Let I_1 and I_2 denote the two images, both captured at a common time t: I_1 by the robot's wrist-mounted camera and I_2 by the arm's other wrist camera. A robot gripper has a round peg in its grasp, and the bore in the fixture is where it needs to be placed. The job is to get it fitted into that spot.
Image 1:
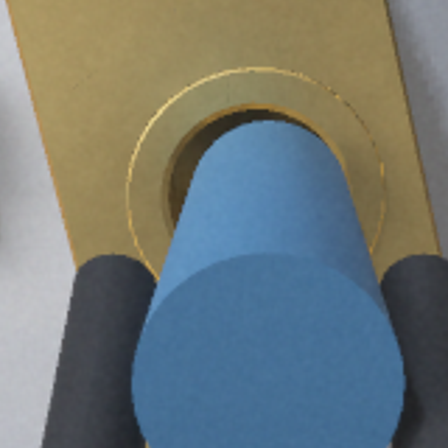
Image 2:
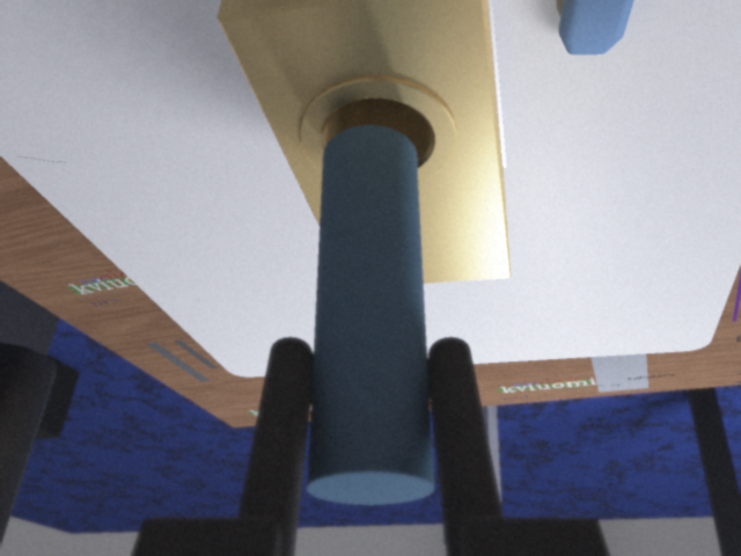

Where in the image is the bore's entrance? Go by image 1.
(256, 197)
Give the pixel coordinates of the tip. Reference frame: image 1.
(269, 199)
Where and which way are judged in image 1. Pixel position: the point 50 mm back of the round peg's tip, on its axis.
(268, 292)
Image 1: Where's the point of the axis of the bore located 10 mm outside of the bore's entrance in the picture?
(259, 211)
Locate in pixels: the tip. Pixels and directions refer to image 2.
(369, 159)
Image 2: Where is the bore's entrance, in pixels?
(377, 141)
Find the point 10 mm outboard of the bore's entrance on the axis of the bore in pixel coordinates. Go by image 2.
(375, 172)
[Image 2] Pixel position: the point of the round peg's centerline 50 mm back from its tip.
(370, 344)
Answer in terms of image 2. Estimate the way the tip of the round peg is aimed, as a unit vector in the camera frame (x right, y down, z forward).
[0.00, -0.85, 0.53]
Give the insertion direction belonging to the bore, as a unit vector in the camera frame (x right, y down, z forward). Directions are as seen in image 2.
[0.05, -0.85, 0.52]
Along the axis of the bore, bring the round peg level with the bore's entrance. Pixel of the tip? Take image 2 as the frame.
(371, 143)
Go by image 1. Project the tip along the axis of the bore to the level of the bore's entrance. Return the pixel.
(267, 192)
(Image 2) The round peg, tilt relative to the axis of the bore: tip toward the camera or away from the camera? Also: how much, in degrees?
0 degrees
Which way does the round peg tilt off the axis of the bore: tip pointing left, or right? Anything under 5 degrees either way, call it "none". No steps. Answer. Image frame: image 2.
none
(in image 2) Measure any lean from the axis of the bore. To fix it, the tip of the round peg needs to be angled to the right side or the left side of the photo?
It needs to be angled to the right side.
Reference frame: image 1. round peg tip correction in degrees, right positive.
-3
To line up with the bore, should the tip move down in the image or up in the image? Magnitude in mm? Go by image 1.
Down, 0.8 mm
